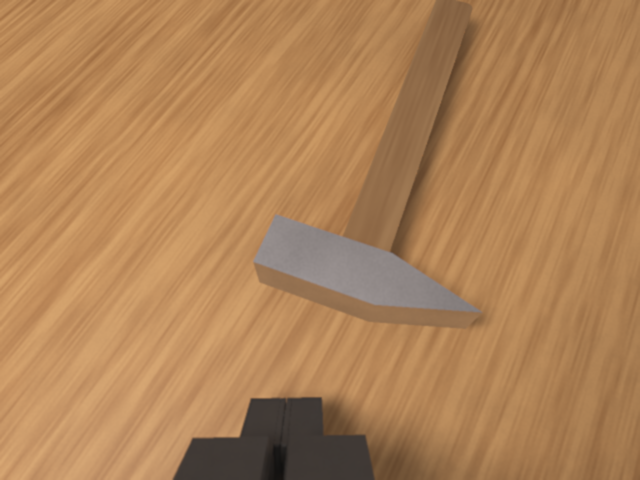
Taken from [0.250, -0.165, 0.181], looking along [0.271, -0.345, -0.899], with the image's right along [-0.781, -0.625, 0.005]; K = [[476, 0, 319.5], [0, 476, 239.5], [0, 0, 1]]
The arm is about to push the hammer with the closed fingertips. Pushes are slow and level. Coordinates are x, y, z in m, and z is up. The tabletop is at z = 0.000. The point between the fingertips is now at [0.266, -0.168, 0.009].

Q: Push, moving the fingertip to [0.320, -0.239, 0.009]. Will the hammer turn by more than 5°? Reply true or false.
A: true
